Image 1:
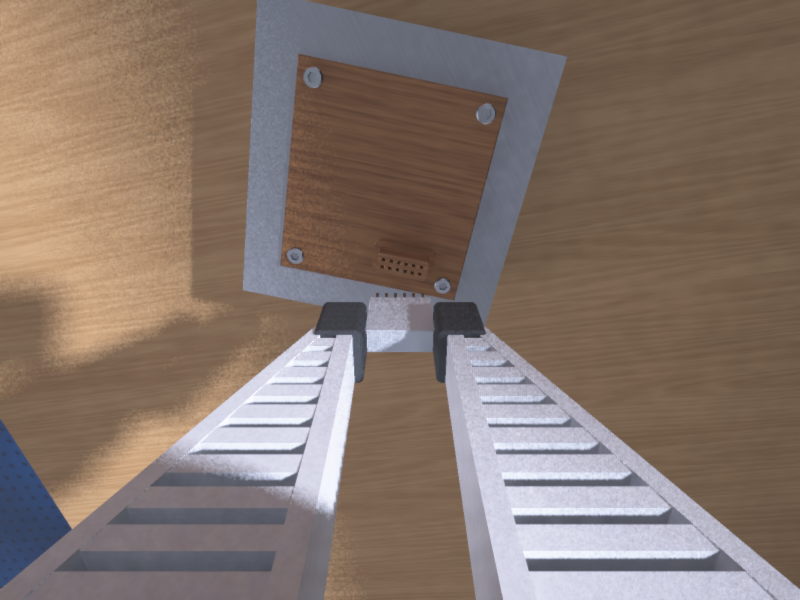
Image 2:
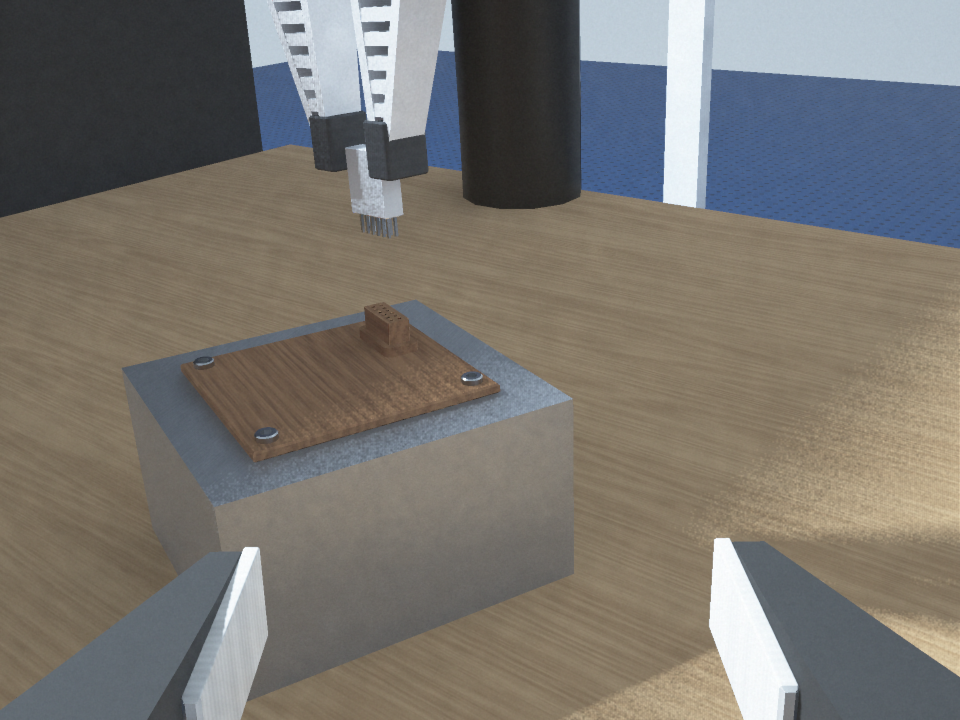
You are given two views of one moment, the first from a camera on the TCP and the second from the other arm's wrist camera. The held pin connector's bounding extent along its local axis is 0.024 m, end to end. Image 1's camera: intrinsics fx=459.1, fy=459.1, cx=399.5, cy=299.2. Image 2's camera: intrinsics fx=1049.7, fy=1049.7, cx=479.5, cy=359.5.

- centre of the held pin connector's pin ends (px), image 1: (399, 298)
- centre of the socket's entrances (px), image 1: (401, 267)
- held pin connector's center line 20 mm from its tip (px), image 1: (399, 332)
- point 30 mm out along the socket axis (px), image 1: (394, 305)
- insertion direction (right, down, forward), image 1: [0.07, -0.41, 0.91]
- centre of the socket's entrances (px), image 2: (385, 312)
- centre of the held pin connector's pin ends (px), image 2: (379, 234)
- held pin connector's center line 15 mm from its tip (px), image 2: (374, 181)
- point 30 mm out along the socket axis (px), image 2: (377, 212)
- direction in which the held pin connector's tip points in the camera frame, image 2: [0.07, 0.94, 0.34]
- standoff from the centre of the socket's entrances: 23.3 mm
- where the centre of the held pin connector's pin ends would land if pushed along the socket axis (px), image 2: (386, 311)
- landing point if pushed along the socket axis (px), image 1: (404, 269)

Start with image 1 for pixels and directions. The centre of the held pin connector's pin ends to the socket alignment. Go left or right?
left

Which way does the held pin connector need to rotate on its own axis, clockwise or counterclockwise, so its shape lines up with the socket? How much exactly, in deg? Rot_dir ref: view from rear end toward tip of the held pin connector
clockwise, 11°
